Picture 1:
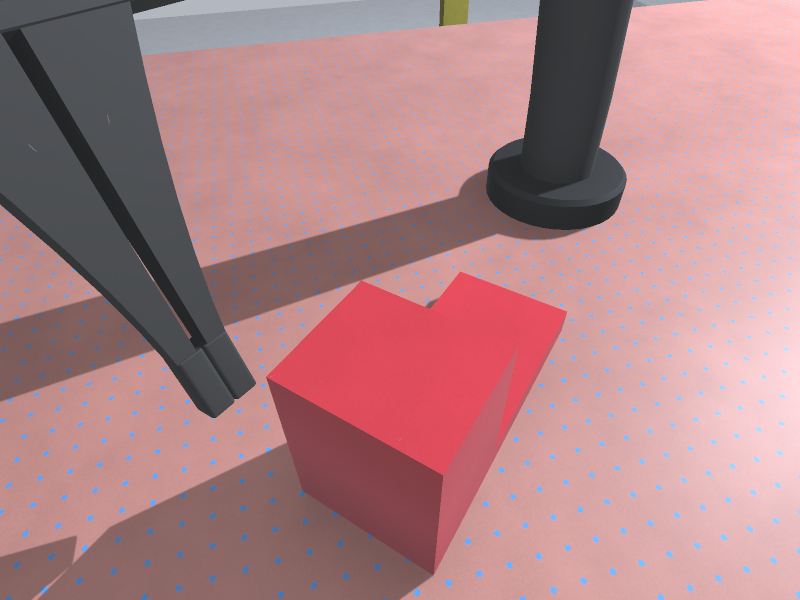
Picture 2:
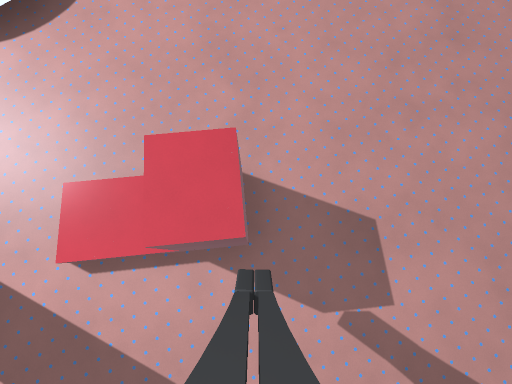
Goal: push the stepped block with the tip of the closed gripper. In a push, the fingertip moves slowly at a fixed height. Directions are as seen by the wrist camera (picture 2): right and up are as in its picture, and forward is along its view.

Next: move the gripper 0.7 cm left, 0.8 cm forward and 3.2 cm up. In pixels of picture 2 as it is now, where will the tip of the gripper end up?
(241, 220)

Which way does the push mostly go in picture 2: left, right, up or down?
up

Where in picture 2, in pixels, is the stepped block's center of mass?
(183, 204)

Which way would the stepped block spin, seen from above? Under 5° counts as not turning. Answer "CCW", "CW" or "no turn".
CCW

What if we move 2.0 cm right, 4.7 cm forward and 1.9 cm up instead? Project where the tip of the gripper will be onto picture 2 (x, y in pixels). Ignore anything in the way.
(281, 231)

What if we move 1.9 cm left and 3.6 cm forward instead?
(227, 261)

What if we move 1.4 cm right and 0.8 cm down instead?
(278, 294)

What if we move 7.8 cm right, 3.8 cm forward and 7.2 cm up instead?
(365, 158)

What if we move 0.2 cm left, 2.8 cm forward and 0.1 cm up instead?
(251, 263)

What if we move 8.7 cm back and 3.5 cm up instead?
(251, 258)

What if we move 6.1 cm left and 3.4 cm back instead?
(105, 308)
